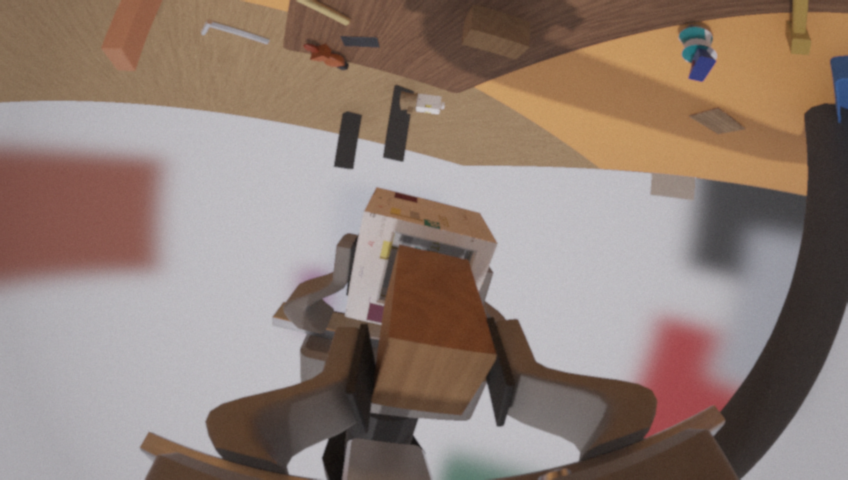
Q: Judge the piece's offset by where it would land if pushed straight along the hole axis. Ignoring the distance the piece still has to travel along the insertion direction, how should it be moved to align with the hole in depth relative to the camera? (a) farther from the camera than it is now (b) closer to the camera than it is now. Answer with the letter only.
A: b
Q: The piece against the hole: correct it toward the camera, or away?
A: toward the camera
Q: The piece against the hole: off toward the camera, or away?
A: away
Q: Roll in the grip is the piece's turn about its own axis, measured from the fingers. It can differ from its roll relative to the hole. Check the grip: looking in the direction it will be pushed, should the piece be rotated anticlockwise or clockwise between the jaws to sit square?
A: It should be rotated anticlockwise between the jaws.
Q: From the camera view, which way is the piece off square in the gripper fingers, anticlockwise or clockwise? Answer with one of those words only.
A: clockwise
